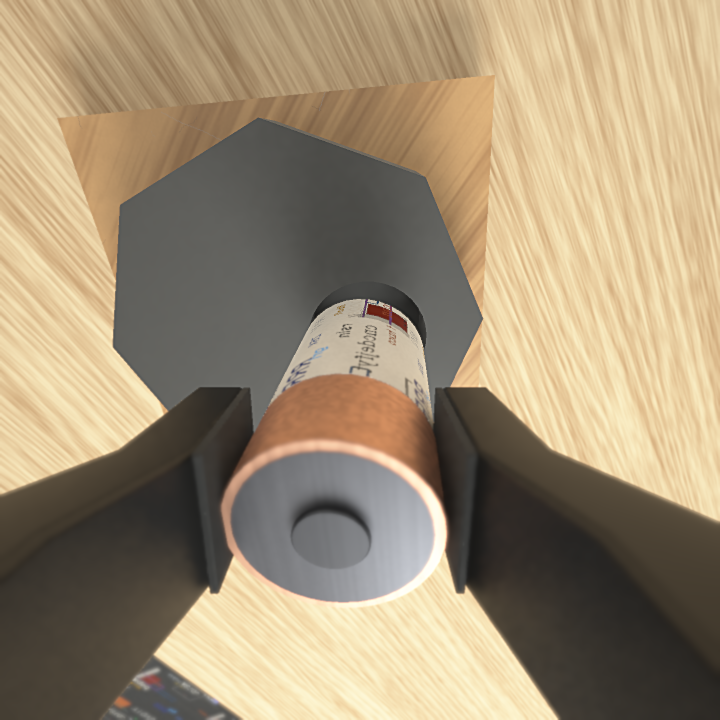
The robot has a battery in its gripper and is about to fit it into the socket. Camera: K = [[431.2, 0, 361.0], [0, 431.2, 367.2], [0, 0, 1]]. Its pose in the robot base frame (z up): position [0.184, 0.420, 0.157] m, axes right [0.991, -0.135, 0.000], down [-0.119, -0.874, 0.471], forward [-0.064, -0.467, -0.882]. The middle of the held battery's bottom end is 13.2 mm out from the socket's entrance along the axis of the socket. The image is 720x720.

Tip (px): [362, 357]
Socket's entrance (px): [367, 339]
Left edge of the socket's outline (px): [308, 340]
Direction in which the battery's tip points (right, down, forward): [0.08, -0.44, 0.89]
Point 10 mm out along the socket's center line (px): [367, 353]
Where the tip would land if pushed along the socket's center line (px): [362, 337]
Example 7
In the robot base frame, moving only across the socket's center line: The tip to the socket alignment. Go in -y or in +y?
-y
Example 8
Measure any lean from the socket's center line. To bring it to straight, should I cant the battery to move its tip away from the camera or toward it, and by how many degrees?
Tip toward the camera, 2°
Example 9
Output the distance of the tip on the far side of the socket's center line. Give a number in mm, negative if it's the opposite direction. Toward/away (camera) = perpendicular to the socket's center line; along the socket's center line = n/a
-0.5
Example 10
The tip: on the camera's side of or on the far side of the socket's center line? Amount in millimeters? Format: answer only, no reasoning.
Camera's side, 0.5 mm
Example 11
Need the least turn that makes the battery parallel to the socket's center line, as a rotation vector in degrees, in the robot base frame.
[2, 4, 0]
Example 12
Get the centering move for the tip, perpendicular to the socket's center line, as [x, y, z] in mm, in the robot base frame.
[1.4, -0.7, 0.0]
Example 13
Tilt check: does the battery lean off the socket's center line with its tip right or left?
Right
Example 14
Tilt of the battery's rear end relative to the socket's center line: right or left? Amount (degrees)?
Left, 4°
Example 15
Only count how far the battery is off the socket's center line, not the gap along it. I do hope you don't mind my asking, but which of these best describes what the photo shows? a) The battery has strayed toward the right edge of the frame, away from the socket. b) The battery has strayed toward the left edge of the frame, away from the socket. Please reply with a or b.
b
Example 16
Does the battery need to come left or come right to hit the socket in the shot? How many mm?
Right, 1.5 mm
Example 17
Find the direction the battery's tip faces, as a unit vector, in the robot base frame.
[0.07, -0.04, -1.00]
